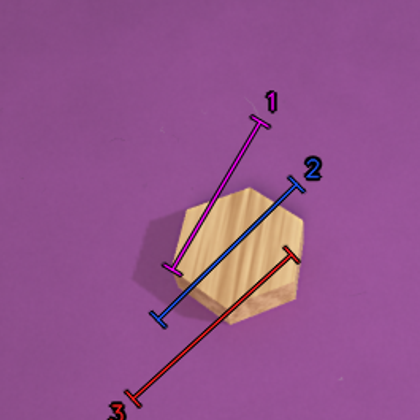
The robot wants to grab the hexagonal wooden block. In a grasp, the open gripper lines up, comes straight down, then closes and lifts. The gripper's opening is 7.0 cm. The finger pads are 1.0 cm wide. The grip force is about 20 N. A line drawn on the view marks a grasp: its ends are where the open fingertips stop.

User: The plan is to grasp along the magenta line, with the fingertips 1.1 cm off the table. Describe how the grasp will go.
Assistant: A finger hits the hexagonal wooden block on the way in.
